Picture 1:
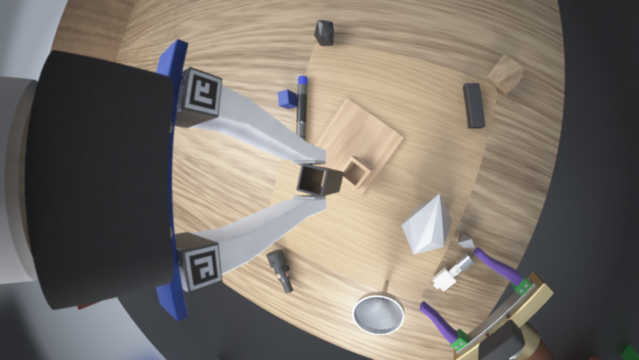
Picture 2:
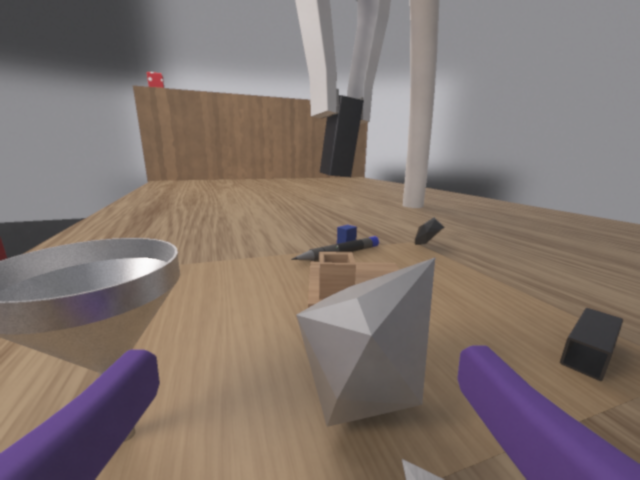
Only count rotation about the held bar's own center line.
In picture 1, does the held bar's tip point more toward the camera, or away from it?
away
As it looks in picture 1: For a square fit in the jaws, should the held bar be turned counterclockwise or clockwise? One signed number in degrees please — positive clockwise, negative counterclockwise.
-14
